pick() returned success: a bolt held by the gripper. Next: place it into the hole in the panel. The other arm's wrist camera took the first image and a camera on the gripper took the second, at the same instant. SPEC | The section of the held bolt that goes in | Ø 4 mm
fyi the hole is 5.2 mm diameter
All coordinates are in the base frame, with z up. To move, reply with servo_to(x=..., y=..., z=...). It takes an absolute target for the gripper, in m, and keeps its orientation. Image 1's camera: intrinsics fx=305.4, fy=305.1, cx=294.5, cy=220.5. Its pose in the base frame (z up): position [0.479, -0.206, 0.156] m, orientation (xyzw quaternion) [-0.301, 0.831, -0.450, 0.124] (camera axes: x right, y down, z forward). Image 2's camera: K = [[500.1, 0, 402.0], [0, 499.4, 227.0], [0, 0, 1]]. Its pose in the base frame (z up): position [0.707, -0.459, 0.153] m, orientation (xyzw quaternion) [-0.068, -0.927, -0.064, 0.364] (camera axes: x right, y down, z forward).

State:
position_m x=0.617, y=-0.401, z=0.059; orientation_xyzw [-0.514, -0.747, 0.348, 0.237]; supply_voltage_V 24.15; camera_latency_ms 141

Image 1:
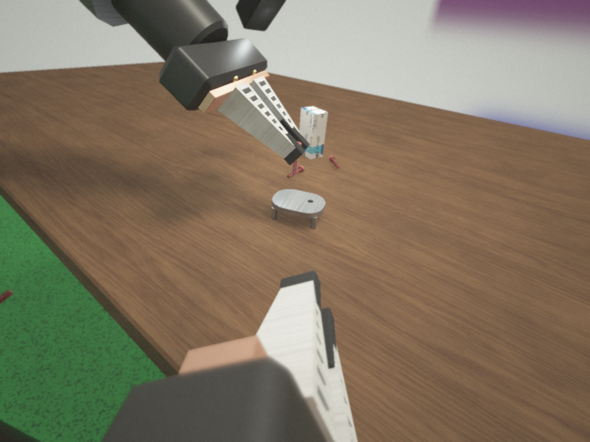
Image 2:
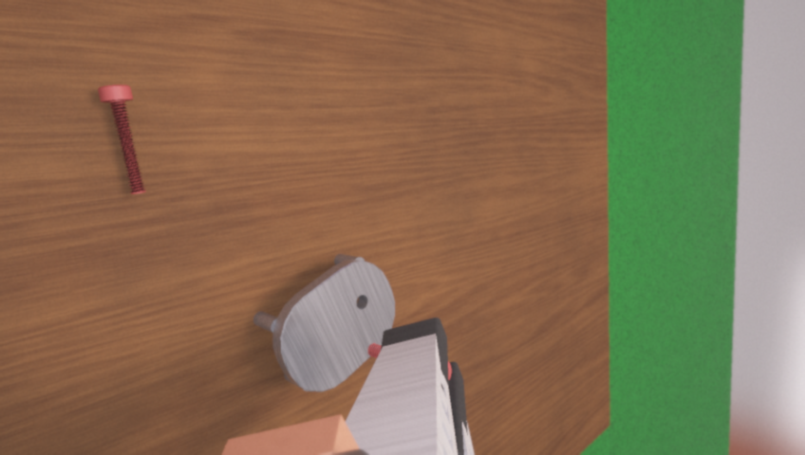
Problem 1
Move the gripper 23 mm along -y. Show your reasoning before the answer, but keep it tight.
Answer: Now at x=0.617, y=-0.401, z=0.059
Move by x=0.000, y=-0.023, z=0.000
x: 0.617 + 0.000 = 0.617
y: -0.401 - 0.023 = -0.424
z: 0.059 + 0.000 = 0.059
Answer: servo_to(x=0.617, y=-0.424, z=0.059)

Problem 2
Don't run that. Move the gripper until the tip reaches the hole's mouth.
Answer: servo_to(x=0.602, y=-0.407, z=0.036)
